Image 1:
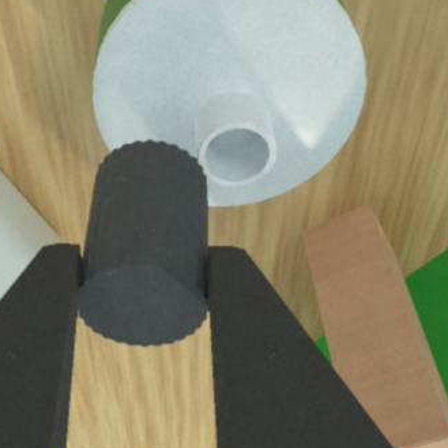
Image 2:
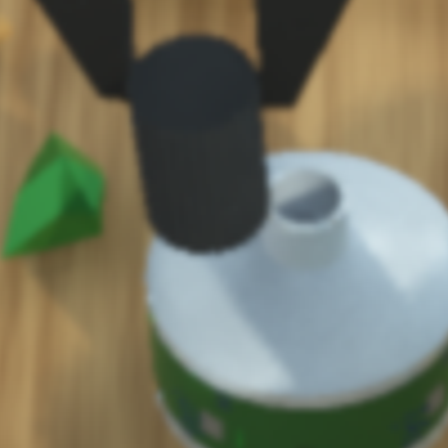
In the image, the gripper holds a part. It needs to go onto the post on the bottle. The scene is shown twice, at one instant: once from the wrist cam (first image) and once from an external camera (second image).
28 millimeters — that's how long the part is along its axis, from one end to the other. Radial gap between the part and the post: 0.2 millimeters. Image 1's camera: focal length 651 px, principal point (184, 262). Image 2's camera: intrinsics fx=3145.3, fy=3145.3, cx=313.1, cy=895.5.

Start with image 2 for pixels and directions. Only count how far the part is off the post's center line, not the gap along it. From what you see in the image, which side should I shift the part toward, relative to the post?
The right
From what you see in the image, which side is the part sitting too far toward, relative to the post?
The left
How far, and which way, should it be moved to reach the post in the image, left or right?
15.8 mm right
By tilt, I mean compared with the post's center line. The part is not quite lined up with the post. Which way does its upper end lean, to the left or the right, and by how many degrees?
To the left, 3°
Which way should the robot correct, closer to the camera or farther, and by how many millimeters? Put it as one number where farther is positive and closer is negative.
+3.4 mm
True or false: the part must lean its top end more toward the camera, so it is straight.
False
